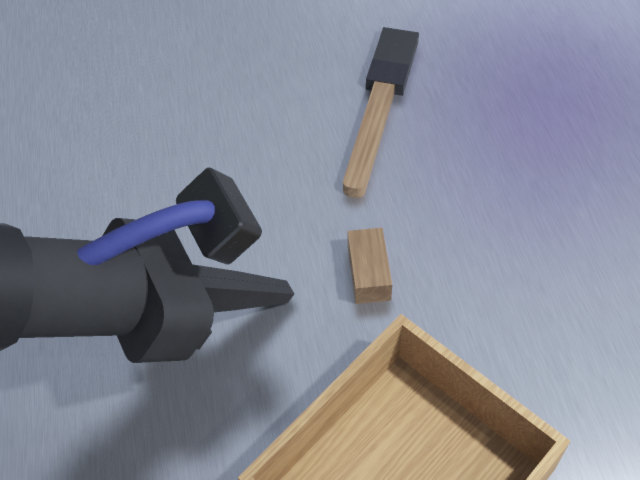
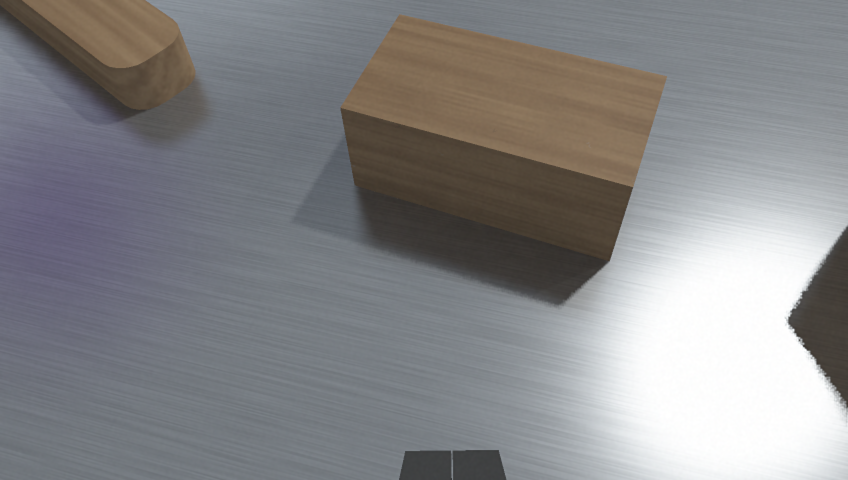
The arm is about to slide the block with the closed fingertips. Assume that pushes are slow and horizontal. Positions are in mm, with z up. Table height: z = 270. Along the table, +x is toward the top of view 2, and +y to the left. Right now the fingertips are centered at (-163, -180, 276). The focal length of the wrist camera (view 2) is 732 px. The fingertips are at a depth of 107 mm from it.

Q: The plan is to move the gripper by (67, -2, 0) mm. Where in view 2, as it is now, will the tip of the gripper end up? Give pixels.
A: (457, 134)

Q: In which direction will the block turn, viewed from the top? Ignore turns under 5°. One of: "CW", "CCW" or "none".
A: CW
